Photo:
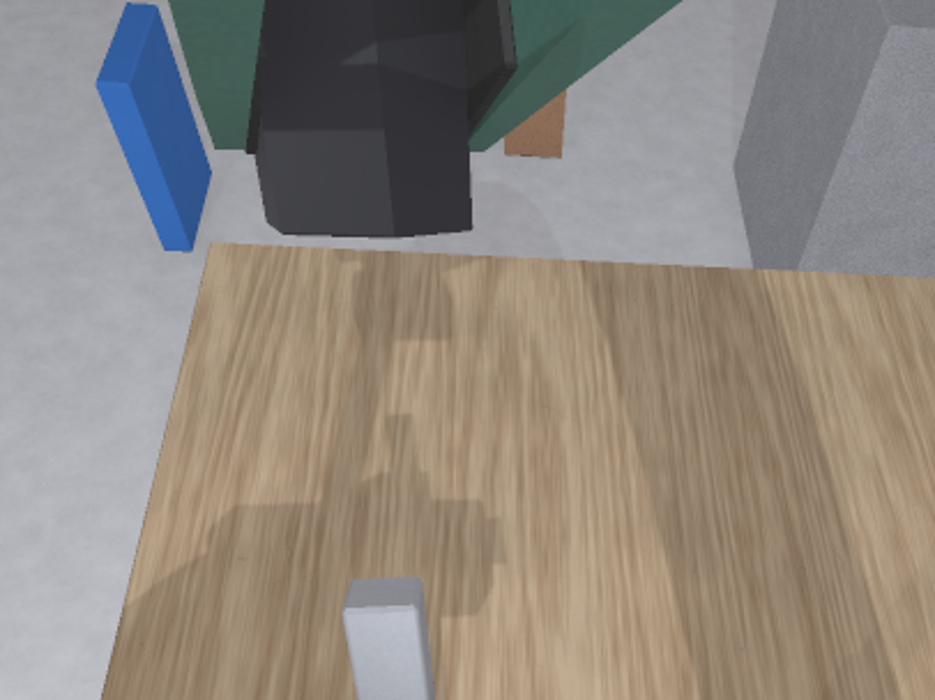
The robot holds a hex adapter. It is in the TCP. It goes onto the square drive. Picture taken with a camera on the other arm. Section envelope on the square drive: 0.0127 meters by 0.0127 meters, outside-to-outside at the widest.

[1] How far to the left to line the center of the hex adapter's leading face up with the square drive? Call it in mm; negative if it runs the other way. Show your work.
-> Leading end at [368, 228], square drive at [382, 591]
Gap along the axis ≈ 54.1 mm
Pushed straight on, it lands at [416, 617]
Its miss has a component of 30.0 px to the right
Scale that way ≈ 6.11 px/mm
Offset = 30.0 / 6.11 = 4.9 mm
Final answer: 4.9
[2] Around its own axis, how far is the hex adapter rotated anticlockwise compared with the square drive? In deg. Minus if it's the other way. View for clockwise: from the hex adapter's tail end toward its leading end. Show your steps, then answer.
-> Across its leading end, its midline runs from [273, 229] to [456, 226]
Matched to the square drive, that would run from [274, 227] to [460, 229]
So it's rolled about 18° anticlockwise
Final answer: 18
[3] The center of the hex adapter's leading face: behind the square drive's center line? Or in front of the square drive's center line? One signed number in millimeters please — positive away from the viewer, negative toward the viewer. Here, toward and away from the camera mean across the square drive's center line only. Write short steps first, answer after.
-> Leading end at [368, 228], square drive at [382, 591]
Gap along the axis ≈ 54.1 mm
Pushed straight on, it lands at [416, 617]
Its miss has a component of 29.2 px toward the viewer
Scale that way ≈ 2.71 px/mm
Offset = 29.2 / 2.71 = 10.8 mm
Final answer: -10.8
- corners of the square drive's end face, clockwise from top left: [353, 579], [416, 576], [413, 604], [345, 608]
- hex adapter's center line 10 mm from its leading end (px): [357, 127]
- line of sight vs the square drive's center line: 64°
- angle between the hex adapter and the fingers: 71°
